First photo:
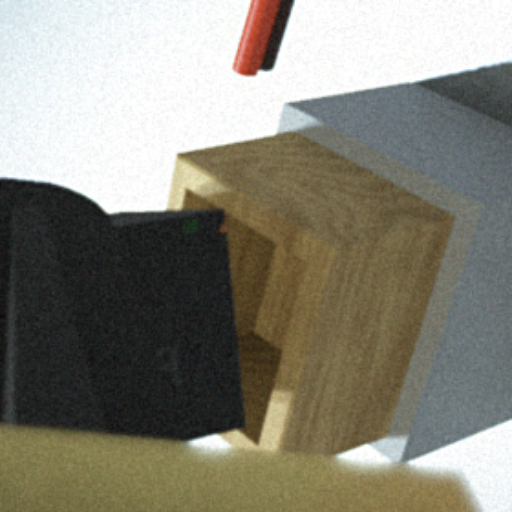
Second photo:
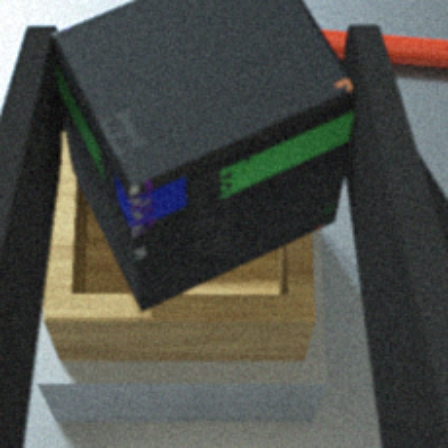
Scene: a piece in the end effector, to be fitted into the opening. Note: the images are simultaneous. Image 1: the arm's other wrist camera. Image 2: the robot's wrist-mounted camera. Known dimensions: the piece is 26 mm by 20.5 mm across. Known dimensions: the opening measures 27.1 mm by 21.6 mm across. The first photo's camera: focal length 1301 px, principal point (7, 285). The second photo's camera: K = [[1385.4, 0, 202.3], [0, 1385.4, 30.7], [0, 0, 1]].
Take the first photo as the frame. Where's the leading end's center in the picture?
(185, 312)

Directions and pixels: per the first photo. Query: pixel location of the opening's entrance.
(221, 316)

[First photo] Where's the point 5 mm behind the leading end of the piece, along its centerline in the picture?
(153, 319)

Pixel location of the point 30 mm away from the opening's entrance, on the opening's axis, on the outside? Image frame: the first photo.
(32, 369)

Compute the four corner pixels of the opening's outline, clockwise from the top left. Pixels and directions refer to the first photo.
(185, 186), (305, 261), (258, 446), (150, 362)

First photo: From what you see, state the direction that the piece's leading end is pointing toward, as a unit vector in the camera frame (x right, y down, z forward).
[0.86, -0.16, 0.48]

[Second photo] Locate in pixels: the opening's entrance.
(180, 211)

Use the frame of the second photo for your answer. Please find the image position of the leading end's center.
(202, 198)

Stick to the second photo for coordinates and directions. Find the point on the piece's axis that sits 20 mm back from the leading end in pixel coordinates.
(202, 123)

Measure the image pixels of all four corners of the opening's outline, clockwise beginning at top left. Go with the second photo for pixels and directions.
(78, 133), (283, 133), (288, 294), (71, 294)

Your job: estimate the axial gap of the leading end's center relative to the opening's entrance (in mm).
7.7

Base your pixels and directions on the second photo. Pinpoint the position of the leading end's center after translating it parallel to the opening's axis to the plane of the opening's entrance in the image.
(202, 218)

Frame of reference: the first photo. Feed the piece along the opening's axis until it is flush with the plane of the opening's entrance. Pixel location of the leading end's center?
(231, 300)

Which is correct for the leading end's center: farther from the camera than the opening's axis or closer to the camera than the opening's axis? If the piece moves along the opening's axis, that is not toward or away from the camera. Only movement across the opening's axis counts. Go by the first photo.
closer

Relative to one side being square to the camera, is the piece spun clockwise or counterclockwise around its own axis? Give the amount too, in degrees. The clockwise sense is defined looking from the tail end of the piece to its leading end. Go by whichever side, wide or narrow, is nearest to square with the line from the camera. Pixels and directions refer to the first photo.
11° clockwise

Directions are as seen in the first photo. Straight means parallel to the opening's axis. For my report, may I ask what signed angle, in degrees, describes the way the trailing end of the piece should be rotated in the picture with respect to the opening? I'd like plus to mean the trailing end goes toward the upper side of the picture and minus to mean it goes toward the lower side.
-3°

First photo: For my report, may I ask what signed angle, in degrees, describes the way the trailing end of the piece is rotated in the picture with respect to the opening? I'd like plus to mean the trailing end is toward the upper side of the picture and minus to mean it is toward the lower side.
+3°

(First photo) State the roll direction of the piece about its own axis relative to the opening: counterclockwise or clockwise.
counterclockwise

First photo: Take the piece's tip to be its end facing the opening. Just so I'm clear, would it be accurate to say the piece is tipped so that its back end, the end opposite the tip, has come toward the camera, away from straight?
No

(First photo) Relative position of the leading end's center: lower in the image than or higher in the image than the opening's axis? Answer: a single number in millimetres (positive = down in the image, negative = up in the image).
-1.6

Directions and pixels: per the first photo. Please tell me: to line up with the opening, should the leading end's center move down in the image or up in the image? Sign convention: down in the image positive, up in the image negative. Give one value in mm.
1.6

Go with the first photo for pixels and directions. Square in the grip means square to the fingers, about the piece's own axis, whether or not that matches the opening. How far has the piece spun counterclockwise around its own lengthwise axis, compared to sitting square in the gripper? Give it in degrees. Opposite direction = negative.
26

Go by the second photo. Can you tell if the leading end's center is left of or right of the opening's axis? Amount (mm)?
2.8 mm right
